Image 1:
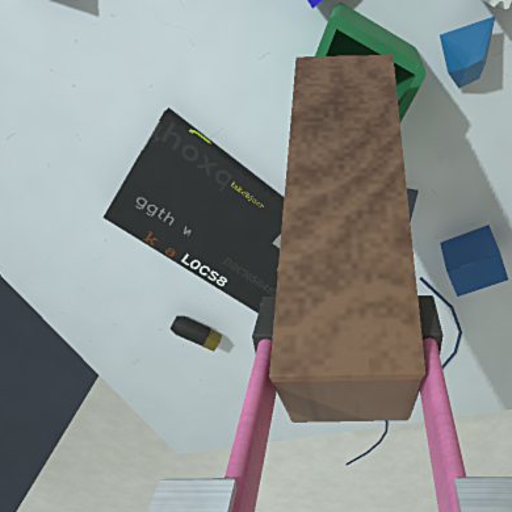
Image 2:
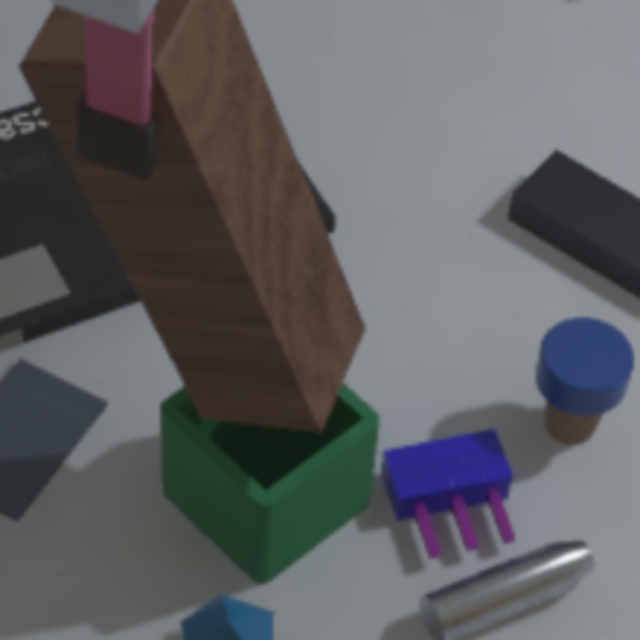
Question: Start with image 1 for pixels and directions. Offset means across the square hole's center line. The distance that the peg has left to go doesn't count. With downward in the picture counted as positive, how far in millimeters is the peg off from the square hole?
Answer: -2.4 mm

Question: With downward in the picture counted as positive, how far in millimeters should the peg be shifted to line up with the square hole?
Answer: +2.4 mm

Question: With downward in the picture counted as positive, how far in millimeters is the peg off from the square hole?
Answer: -2.4 mm

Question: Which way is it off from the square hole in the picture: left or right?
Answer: Left

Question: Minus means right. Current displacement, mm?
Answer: 4.8 mm

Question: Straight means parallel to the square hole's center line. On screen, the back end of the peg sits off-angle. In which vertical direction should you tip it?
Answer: Up

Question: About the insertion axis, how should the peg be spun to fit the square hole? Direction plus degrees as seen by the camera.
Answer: CW 26.9°

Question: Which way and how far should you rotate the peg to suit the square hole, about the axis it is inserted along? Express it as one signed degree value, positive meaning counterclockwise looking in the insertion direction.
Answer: -26.9°

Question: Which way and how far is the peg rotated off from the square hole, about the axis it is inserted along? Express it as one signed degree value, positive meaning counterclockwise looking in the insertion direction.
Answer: +26.9°

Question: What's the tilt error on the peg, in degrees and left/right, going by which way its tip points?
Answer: 2.3° left
